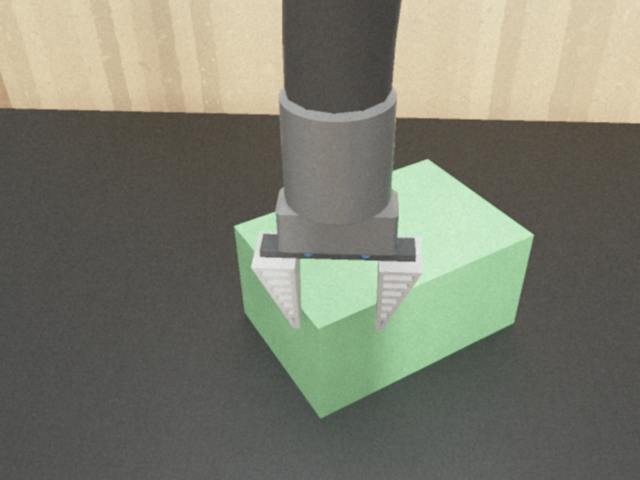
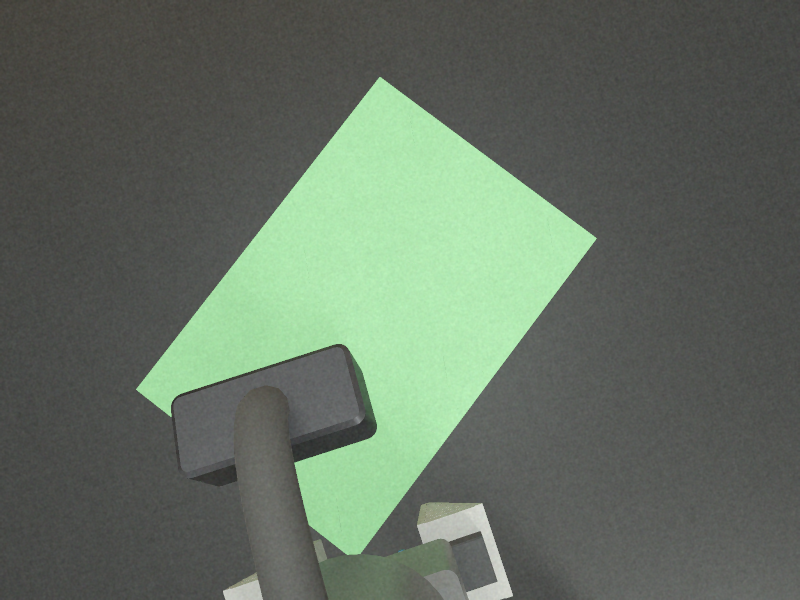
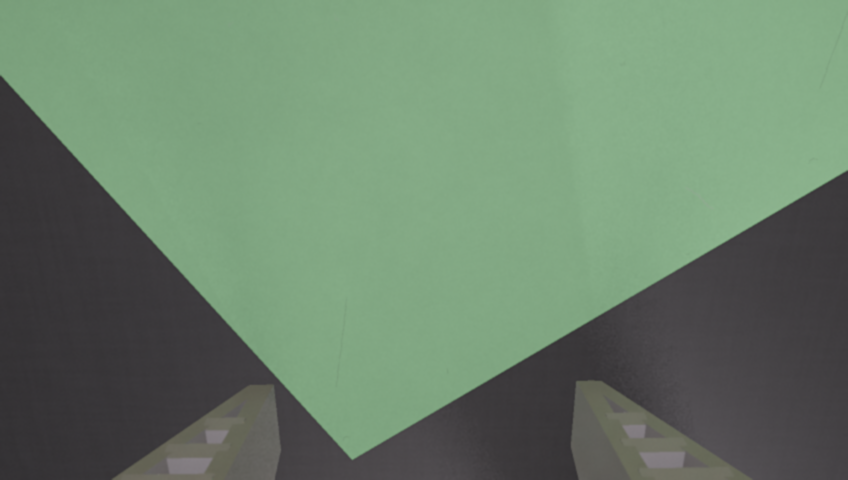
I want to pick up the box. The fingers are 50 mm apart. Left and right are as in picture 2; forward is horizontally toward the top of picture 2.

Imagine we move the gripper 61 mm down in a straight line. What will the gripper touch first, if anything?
The box
